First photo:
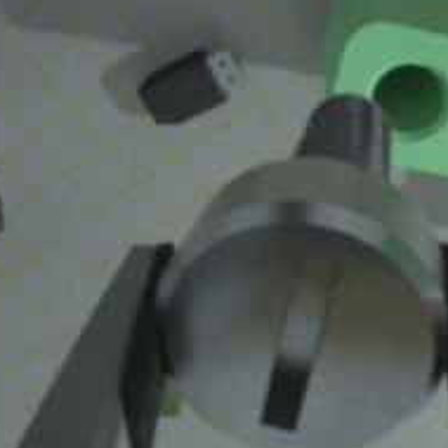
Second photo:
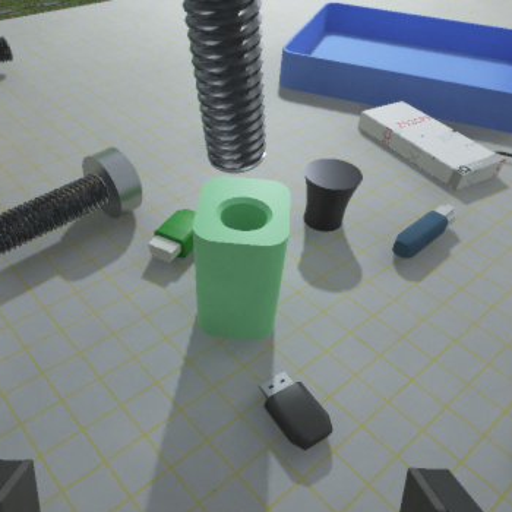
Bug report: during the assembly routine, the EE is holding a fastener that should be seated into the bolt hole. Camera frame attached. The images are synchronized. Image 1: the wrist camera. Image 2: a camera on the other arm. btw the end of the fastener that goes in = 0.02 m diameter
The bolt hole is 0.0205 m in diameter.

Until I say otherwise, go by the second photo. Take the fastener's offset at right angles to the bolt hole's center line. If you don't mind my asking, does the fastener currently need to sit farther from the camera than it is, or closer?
farther

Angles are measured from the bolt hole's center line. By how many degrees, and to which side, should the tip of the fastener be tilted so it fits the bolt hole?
7.0° to the left

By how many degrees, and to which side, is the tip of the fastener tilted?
7.0° to the right

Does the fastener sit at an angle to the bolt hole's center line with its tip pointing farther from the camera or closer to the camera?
Farther

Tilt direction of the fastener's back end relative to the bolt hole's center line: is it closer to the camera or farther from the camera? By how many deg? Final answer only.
Closer, 7.9°

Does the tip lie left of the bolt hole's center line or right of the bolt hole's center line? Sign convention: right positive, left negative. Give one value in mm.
-4

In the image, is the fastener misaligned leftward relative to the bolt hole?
Yes
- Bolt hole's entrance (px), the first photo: [409, 101]
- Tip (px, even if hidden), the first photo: [349, 133]
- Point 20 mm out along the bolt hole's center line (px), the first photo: [418, 132]
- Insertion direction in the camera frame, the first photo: [0.00, -0.60, 0.80]
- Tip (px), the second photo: [237, 155]
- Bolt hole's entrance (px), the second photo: [244, 213]
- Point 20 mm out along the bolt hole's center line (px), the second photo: [246, 168]
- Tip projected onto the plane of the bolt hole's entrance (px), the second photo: [233, 240]
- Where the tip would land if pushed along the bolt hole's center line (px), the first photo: [342, 78]
